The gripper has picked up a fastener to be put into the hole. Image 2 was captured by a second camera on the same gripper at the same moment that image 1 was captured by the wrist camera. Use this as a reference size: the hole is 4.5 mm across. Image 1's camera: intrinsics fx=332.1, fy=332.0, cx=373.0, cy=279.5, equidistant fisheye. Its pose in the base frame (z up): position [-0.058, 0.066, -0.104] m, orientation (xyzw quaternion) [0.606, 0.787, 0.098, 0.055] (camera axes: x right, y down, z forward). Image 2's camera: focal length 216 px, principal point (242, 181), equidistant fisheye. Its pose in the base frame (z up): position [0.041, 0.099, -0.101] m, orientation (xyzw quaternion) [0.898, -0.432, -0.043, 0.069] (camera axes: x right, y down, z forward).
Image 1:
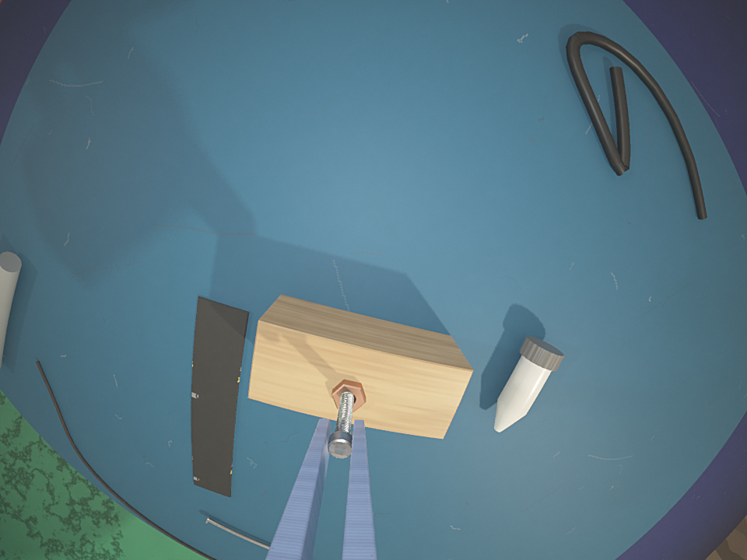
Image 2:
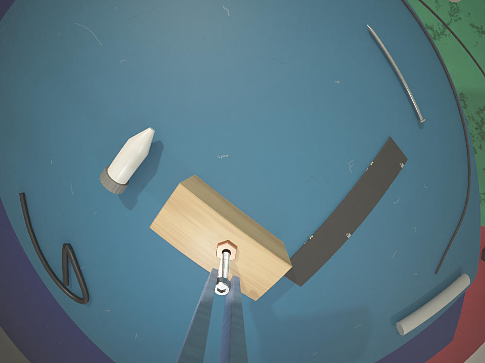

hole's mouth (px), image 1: (348, 399)
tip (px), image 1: (347, 396)
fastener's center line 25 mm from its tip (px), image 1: (340, 450)
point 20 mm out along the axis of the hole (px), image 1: (346, 441)
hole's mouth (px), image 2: (226, 253)
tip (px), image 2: (226, 255)
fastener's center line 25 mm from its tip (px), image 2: (221, 289)
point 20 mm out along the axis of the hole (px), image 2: (221, 277)
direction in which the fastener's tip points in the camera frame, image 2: [0.00, -0.20, 0.98]
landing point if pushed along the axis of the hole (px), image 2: (226, 255)
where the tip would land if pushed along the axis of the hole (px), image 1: (347, 396)
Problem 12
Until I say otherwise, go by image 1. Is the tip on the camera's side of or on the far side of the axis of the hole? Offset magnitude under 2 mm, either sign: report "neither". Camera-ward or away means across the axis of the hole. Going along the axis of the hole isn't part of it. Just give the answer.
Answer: neither
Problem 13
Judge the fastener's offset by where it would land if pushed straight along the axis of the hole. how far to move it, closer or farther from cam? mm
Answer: farther, 1 mm
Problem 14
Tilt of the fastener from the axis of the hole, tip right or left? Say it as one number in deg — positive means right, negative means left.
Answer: 2
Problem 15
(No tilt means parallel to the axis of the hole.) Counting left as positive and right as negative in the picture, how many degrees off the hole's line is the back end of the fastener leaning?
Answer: 2°
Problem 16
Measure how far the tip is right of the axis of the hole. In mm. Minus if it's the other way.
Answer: 0
